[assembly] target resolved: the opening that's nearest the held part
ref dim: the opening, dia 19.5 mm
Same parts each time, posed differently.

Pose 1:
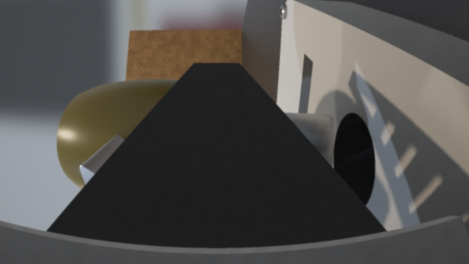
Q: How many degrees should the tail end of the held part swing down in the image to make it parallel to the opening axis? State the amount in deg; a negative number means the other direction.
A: 7
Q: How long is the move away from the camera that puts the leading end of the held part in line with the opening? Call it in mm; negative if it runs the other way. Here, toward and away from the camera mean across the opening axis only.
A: -0.1
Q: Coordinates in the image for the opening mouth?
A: (351, 162)

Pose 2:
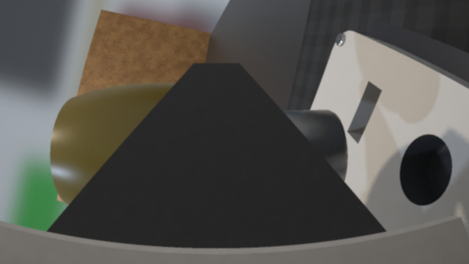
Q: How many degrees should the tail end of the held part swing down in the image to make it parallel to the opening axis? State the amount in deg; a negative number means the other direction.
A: -10
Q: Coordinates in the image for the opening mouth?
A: (424, 169)

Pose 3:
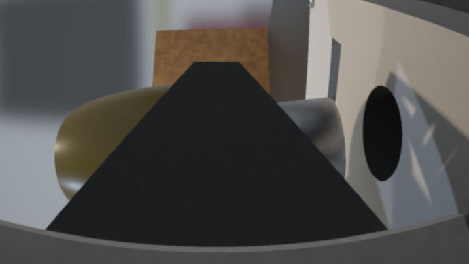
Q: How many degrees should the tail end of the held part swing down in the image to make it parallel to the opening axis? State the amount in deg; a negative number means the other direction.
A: -4
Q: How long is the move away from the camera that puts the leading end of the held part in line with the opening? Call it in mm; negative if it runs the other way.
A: -1.1
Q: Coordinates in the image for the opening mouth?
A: (379, 133)

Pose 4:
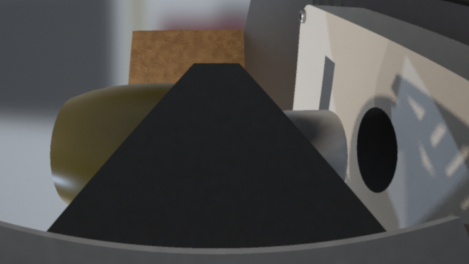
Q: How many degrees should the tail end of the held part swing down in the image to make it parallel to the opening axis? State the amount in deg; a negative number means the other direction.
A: 0
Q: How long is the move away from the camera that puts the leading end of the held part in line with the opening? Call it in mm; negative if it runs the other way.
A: 0.0
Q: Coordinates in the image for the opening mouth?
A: (374, 150)
